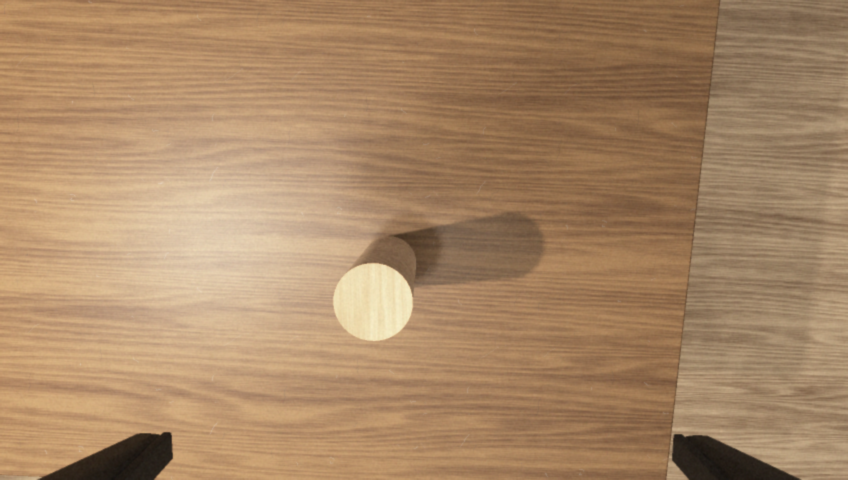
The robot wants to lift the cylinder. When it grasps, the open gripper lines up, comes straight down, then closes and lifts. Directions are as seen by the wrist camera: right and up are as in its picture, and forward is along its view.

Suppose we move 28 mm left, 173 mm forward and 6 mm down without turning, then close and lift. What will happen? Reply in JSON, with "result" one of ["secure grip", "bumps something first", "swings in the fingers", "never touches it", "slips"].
{"result": "slips"}

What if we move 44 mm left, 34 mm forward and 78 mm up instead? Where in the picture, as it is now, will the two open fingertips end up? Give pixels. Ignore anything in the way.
(68, 97) and (442, 99)

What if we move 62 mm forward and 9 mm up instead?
(268, 337) and (577, 338)

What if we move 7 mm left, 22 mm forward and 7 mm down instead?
(187, 436) and (596, 437)

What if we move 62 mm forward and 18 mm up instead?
(268, 309) and (578, 310)

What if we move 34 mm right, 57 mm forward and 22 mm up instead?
(374, 300) and (692, 302)

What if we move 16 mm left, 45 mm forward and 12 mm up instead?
(194, 340) and (539, 342)

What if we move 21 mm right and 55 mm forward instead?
(331, 372) and (654, 373)

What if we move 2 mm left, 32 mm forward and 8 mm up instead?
(227, 363) and (605, 364)
